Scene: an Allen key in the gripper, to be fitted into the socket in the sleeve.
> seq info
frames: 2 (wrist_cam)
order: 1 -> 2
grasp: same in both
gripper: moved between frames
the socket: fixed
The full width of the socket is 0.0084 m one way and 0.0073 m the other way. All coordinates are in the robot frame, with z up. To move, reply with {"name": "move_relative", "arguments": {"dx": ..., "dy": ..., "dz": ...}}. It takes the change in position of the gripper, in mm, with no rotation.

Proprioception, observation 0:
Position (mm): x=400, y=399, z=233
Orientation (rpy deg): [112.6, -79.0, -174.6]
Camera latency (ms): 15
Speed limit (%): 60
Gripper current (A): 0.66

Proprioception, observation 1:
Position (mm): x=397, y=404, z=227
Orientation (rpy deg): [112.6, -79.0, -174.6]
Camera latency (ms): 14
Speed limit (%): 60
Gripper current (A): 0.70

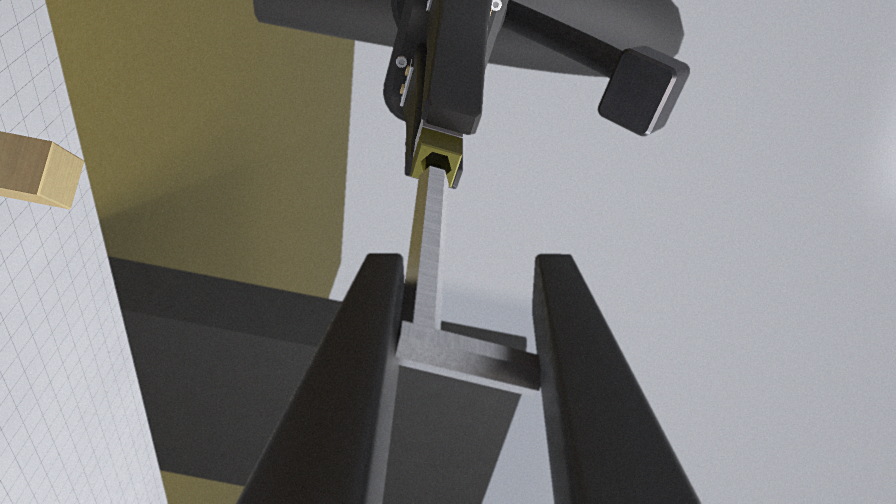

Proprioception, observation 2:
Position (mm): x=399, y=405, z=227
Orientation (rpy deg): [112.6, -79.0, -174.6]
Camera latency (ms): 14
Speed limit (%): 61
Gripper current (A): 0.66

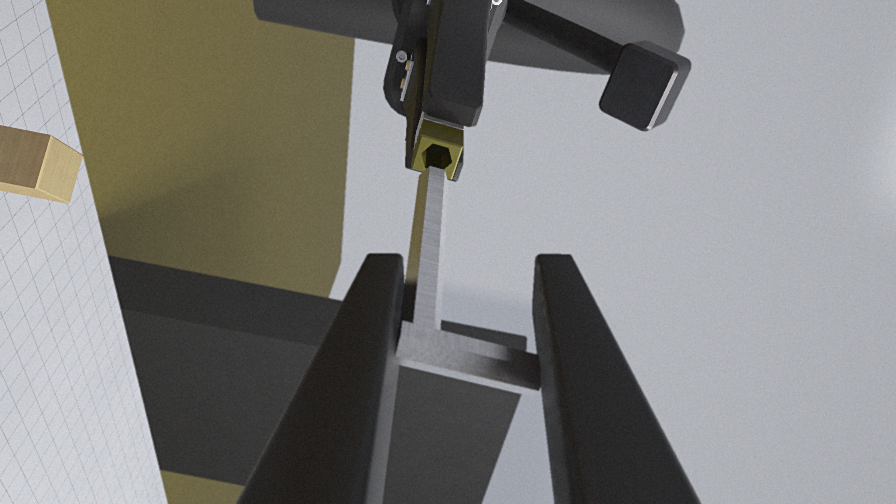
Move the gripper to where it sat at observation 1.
{"name": "move_relative", "arguments": {"dx": -2, "dy": -1, "dz": 0}}
